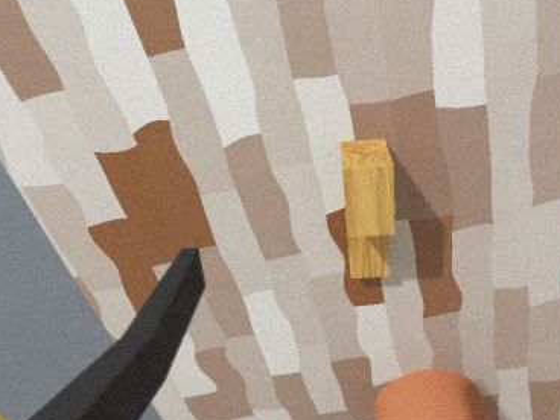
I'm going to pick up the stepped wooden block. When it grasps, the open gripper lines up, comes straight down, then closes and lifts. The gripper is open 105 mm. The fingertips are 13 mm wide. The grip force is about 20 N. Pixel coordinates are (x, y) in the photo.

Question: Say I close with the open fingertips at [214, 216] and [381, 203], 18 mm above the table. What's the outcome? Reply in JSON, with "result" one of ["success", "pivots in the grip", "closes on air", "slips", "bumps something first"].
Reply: {"result": "bumps something first"}
